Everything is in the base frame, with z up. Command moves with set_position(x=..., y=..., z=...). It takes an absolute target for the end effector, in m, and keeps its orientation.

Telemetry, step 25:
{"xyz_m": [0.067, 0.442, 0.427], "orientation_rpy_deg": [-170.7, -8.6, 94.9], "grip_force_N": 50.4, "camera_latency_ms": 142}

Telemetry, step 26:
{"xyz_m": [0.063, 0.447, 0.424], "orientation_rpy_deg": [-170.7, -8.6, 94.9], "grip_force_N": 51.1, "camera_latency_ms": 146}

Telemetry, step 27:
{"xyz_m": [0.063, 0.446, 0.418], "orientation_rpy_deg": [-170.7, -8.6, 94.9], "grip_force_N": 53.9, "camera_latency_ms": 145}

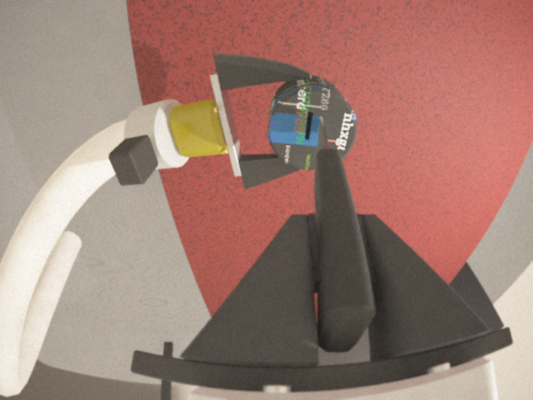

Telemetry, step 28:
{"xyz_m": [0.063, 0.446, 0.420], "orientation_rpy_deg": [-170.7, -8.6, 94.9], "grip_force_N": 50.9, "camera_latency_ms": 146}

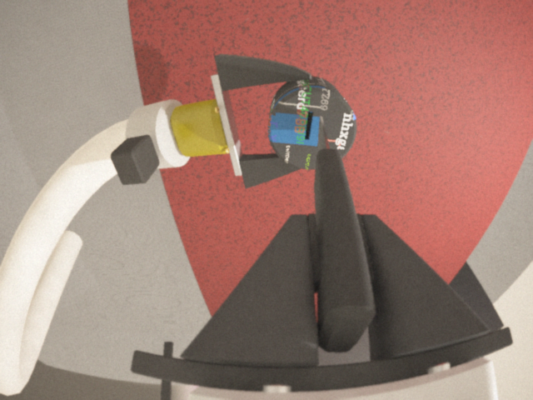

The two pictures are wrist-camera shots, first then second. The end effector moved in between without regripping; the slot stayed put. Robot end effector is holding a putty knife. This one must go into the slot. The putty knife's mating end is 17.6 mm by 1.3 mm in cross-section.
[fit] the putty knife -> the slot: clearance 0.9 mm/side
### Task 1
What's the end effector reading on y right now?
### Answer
0.446 m

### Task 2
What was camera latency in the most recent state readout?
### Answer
146 ms

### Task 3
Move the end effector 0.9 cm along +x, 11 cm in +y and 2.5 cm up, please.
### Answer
set_position(x=0.072, y=0.556, z=0.445)
